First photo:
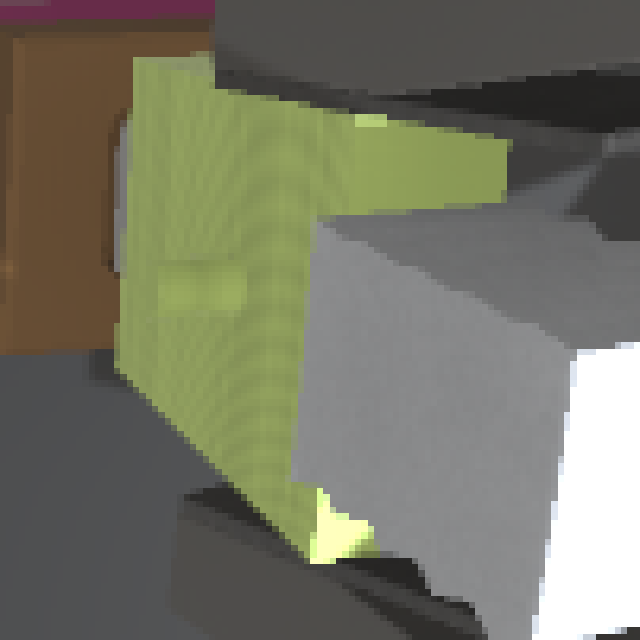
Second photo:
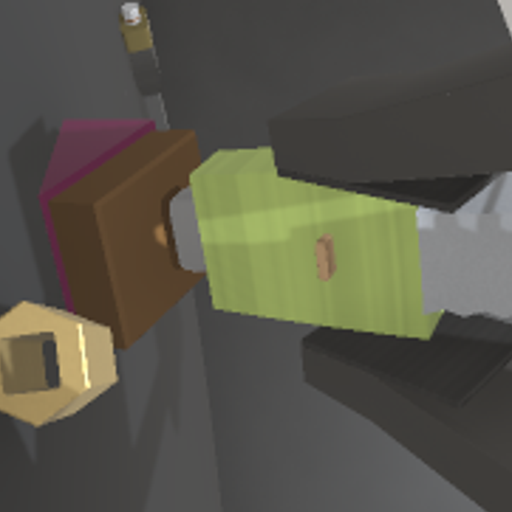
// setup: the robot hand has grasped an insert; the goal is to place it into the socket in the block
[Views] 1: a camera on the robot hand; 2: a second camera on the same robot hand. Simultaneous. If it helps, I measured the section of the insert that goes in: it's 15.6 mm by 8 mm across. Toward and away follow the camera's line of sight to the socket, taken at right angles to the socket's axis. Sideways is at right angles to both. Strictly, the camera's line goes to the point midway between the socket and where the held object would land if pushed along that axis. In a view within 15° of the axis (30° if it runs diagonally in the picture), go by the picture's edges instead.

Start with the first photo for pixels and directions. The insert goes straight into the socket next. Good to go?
Yes. It's lined up and straight, so push it straight in.
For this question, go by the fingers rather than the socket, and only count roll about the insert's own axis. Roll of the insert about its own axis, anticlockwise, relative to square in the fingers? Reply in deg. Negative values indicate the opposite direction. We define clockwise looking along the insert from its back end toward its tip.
0
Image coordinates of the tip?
(154, 194)
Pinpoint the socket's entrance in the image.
(147, 191)
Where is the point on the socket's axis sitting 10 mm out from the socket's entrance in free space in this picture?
(189, 214)
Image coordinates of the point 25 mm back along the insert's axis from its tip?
(270, 259)
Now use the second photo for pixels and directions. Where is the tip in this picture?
(184, 228)
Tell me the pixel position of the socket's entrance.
(177, 228)
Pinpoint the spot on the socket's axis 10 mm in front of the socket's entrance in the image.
(222, 230)
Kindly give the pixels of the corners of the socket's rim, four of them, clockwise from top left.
(158, 200), (180, 181), (195, 254), (173, 275)
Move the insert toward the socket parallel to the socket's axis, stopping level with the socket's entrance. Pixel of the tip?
(177, 228)
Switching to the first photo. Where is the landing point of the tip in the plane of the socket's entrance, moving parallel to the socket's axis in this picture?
(147, 191)
